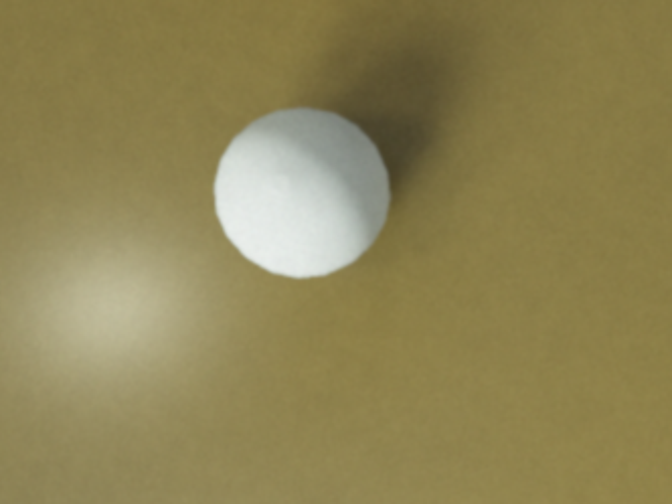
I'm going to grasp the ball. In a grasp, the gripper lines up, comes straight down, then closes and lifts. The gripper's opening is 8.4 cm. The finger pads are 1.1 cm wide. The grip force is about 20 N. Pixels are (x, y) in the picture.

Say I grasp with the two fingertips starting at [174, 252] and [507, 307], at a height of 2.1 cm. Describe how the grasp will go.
A finger catches its edge, and pushes it aside.
